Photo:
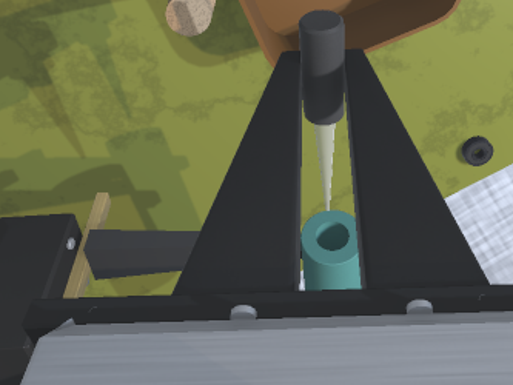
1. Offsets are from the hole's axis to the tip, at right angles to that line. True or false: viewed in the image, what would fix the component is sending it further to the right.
True
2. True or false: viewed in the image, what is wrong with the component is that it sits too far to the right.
False
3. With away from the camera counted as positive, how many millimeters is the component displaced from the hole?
5 mm
